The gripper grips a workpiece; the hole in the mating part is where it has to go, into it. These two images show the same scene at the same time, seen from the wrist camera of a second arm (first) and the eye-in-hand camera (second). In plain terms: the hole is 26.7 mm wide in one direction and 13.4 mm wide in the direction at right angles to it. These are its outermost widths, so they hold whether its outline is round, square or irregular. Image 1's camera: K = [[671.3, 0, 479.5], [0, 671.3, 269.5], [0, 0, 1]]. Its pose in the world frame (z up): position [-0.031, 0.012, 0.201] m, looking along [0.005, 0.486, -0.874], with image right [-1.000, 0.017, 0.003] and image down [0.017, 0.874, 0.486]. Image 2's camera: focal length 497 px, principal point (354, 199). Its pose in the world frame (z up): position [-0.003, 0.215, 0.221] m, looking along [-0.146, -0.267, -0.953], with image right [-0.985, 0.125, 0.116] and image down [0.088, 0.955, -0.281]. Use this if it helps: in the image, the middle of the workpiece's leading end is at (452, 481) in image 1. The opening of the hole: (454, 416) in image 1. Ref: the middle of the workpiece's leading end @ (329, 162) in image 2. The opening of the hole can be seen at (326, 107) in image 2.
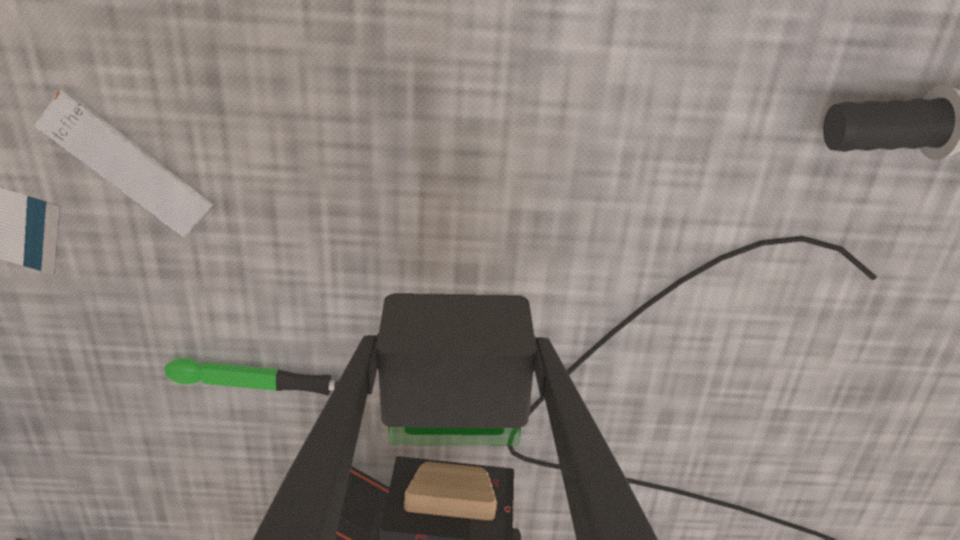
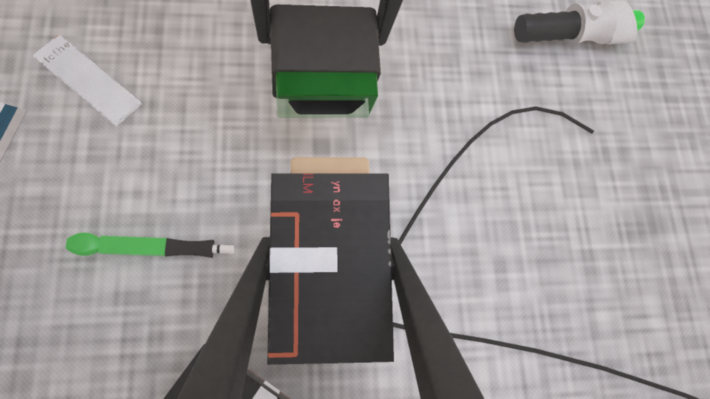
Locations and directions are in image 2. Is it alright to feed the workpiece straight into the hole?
No. Tilt the workpiece's tail end 3° to the right, pivoting on its leading end. Turn it 5° clockwise, as seen from its tail end. Move the workpiece 4.3 mm further from the camera. Then push it straight in.

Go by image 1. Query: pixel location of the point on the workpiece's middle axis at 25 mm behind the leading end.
(447, 534)

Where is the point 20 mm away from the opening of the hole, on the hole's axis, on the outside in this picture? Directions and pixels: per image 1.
(453, 465)

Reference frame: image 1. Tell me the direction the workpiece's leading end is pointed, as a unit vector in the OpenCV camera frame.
[0.09, -0.83, -0.55]

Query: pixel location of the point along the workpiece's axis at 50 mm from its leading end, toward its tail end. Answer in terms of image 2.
(330, 313)

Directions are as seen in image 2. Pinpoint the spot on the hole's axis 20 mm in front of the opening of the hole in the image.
(328, 161)

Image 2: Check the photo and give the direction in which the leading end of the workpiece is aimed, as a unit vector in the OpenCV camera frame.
[-0.01, -0.98, 0.20]

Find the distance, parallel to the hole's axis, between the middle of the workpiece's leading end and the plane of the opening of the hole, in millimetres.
21.4 mm

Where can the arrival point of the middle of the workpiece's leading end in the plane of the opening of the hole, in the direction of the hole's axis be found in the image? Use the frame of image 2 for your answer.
(326, 102)

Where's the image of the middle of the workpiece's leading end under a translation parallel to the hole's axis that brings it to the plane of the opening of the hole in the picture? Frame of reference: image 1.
(453, 428)
